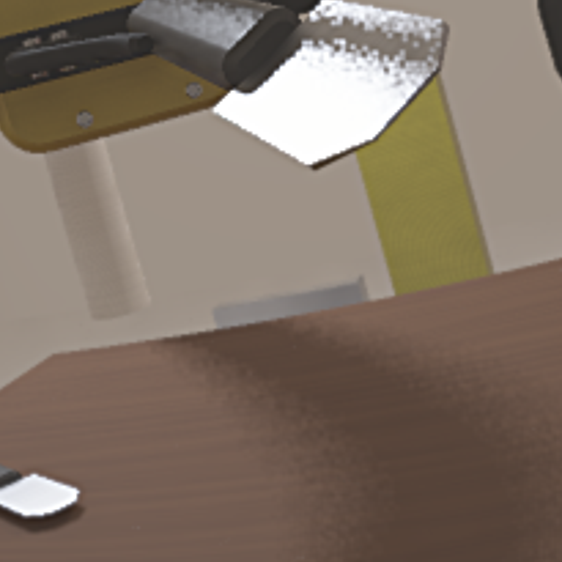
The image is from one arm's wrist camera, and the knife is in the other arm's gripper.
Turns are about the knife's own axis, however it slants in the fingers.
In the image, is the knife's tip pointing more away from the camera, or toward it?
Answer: toward
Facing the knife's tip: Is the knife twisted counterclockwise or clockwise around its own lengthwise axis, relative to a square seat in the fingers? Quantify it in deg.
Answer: counterclockwise, 30°
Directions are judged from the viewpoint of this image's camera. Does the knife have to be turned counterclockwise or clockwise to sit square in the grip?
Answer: clockwise
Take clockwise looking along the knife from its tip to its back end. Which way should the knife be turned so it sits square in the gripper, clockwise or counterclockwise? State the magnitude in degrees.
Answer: clockwise, 30°
